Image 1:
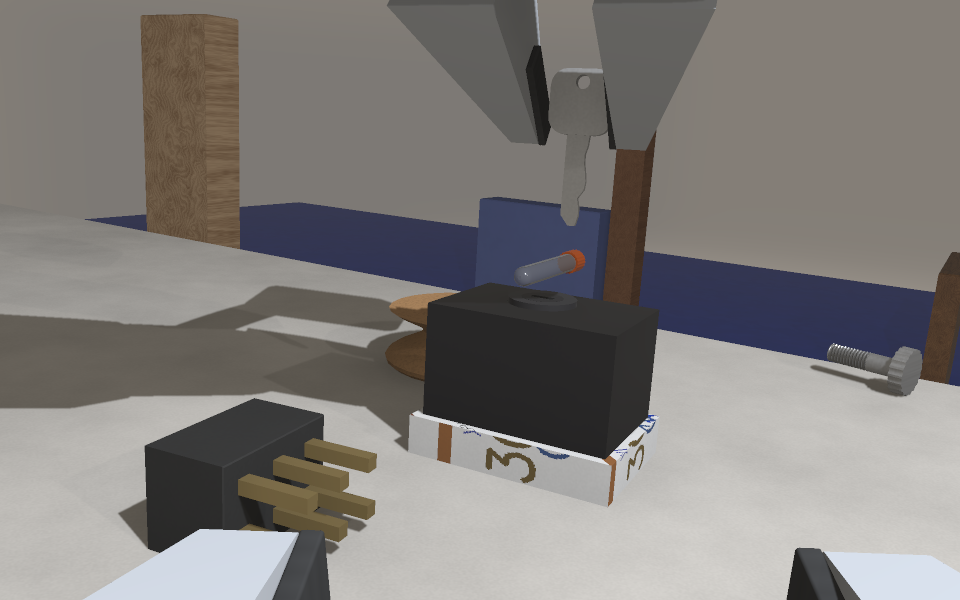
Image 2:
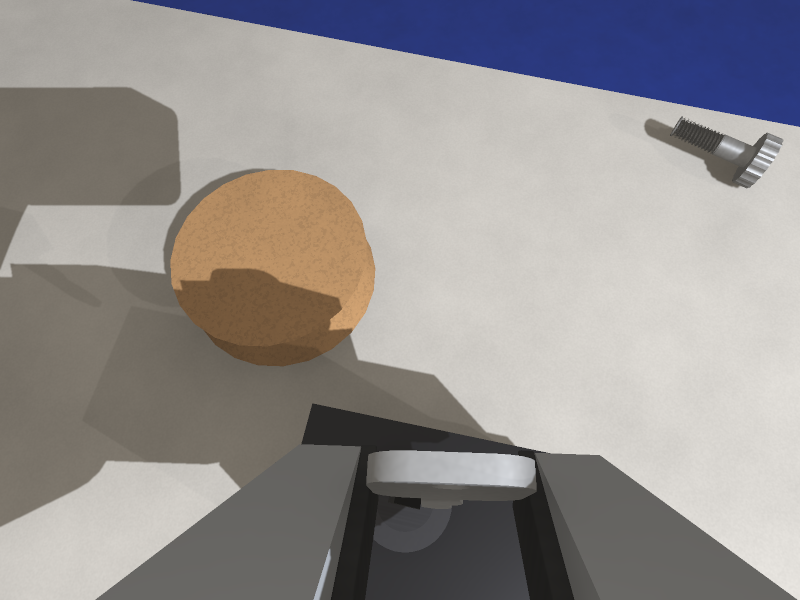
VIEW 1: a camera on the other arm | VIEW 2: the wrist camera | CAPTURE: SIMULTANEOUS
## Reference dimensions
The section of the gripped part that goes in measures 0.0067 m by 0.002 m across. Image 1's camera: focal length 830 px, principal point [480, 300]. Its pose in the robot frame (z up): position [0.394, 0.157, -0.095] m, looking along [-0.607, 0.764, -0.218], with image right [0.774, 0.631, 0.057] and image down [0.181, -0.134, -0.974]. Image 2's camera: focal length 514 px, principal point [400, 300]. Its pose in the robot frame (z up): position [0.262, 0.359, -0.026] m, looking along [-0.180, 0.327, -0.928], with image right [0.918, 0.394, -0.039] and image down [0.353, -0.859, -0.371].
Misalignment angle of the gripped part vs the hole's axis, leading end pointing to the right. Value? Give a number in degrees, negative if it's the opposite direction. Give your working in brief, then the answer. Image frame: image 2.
Leading end at [440, 502]
30 mm back along its center line: [447, 483]
If it were straight, that would be at [448, 501]
The difference has a component of 1.0 px to the left
At about 8.01 px/mm, that's 1.0 / 8.01 = 0.1 mm
Its tail end leans asin(0.1 / 30) = 0° that way
So: 0
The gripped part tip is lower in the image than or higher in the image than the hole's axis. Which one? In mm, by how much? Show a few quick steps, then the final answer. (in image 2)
Leading end at [440, 502], hole at [404, 500]
Gap along the axis ≈ 22.3 mm
Pushed straight in, it lands at [436, 503]
Its miss has a component of 3.2 px toward the bottom of the picture
Scale that way ≈ 4.9 px/mm
Offset = 3.2 / 4.9 = 0.7 mm
So: Lower, 0.7 mm
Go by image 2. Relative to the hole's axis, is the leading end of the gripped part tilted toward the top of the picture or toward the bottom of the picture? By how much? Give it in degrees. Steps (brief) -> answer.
Leading end at [440, 502]
30 mm back along its center line: [447, 483]
If it were straight, that would be at [448, 501]
The difference has a component of 18.1 px toward the top of the picture
At about 8.54 px/mm, that's 18.1 / 8.54 = 2.1 mm
Its tail end leans asin(2.1 / 30) = 4° that way, so its leading end points toward the bottom of the picture
So: Down, 4°
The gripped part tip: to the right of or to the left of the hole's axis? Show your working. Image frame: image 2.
Leading end at [440, 502], hole at [404, 500]
Gap along the axis ≈ 22.3 mm
Pushed straight in, it lands at [436, 503]
Its miss has a component of 32.0 px to the right
Scale that way ≈ 4.57 px/mm
Offset = 32.0 / 4.57 = 7.0 mm
So: Right
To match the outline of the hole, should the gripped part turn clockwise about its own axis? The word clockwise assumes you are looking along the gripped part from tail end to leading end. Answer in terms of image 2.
Yes
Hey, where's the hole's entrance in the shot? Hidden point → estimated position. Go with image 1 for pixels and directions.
[542, 297]
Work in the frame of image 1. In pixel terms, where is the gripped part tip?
[571, 225]
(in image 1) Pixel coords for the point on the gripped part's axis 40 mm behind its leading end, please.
[583, 84]
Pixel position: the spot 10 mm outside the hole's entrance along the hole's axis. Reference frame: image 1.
[545, 264]
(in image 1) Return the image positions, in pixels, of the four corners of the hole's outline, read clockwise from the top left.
[530, 296], [533, 294], [555, 298], [551, 299]
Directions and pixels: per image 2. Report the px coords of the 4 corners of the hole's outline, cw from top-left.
[390, 490], [421, 497], [419, 509], [387, 502]
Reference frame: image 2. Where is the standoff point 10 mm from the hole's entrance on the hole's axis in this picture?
[403, 499]
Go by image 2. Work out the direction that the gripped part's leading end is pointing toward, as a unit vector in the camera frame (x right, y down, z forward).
[0.04, 0.44, 0.90]
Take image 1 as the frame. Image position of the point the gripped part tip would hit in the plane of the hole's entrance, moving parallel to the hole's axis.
[565, 300]
